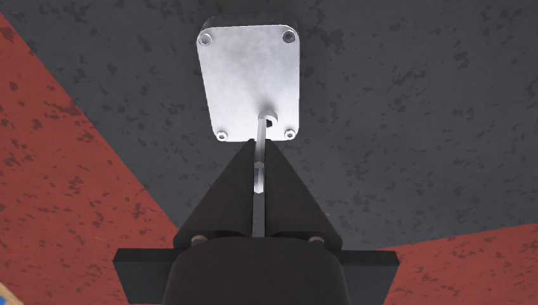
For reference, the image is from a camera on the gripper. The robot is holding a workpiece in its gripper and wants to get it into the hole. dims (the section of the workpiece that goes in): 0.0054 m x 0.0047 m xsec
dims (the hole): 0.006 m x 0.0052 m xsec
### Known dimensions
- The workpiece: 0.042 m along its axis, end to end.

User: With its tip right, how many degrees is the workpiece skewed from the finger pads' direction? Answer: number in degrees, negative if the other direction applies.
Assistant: 2
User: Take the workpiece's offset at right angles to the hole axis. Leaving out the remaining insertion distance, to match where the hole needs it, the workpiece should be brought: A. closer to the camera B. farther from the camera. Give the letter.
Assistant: B
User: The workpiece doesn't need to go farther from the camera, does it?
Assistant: Yes, it does.
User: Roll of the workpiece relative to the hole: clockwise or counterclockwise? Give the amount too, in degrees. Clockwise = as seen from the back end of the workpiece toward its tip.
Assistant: Can't tell exactly from this view: probably between 23° clockwise and 7° counterclockwise. I'd look again from closer, or from another side.
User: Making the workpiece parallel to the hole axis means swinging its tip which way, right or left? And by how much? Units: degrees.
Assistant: 0°
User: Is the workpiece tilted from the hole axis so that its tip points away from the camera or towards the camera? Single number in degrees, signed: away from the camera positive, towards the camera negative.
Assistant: 0
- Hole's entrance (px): (267, 123)
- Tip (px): (262, 122)
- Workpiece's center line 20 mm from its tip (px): (260, 144)
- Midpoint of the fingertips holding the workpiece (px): (259, 150)
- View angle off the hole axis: 35°
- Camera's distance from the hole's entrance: 19.4 cm
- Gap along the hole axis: 2.1 mm
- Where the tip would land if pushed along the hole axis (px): (262, 120)
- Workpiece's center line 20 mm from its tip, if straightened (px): (260, 144)
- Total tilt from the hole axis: 0°
